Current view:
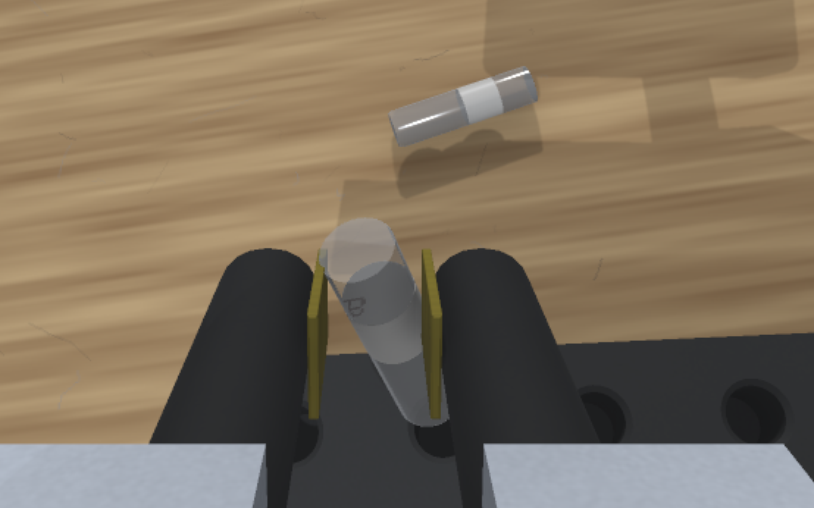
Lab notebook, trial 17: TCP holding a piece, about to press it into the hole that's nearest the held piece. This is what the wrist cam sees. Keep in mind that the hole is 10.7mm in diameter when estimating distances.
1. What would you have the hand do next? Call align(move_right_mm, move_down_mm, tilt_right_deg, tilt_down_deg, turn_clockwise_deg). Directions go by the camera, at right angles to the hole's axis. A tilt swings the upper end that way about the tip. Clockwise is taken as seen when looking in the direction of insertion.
align(0.6, 0.8, 11, 21, 0)
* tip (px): (430, 398)
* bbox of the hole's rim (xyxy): [413, 397, 469, 457]
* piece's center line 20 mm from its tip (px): (396, 328)
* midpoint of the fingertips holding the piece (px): (374, 292)
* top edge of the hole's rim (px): (440, 397)
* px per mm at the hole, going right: 5.3
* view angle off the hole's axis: 6°
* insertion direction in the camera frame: [0.10, 0.44, 0.89]
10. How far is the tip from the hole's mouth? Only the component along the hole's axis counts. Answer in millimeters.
Hard to tell when looking along the axis: roughly 18 to 37 mm. A look from the side would settle it.
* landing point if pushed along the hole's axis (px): (438, 422)
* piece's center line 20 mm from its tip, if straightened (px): (424, 378)
